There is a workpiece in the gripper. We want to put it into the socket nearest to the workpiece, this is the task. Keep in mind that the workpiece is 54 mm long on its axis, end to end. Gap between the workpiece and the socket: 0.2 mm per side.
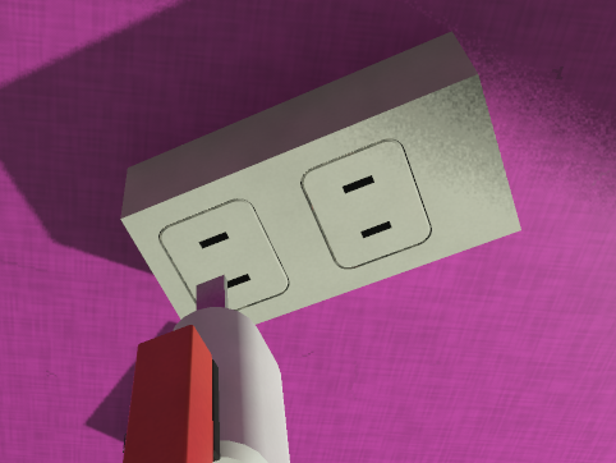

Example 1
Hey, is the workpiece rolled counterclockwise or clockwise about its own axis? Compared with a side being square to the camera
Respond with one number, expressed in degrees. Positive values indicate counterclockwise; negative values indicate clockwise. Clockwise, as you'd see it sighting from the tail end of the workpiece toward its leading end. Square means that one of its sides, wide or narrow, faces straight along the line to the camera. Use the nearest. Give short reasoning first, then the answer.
Across its leading end, its midline runs from [211, 308] to [238, 298]
Square to the camera, that would run from [209, 304] to [239, 303]
So it's rolled about 23° counterclockwise
Final answer: 23

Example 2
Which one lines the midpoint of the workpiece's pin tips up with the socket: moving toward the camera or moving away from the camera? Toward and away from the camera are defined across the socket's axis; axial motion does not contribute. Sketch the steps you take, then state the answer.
Leading end at [224, 303], socket at [225, 261]
Gap along the axis ≈ 20.7 mm
Pushed straight in, it lands at [222, 249]
Its miss has a component of 12.2 px toward the camera
Scale that way ≈ 3.62 px/mm
Offset = 12.2 / 3.62 = 3.4 mm
Final answer: away

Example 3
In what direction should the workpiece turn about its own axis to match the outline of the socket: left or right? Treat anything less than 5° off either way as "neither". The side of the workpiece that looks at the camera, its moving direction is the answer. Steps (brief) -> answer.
Across its leading end, its midline runs from [211, 308] to [238, 298]
Matched to the socket, that would run from [210, 308] to [238, 298]
So it's rolled about 1° left
Final answer: neither
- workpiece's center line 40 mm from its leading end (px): [228, 440]
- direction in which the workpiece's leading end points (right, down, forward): [0.00, -0.62, 0.78]
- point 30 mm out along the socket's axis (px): [228, 343]
